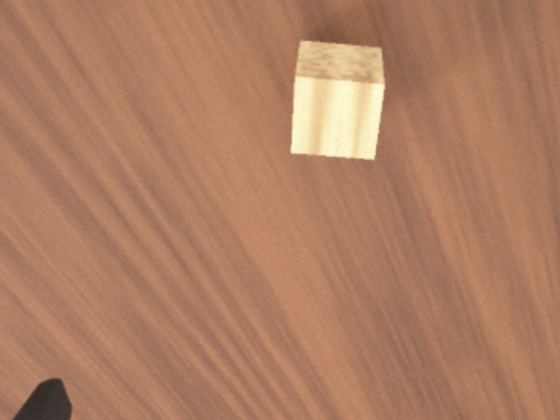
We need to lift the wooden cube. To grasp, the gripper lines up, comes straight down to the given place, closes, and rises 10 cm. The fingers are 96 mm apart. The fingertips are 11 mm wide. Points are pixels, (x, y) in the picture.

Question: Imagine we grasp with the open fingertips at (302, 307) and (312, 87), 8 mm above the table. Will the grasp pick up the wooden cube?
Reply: No
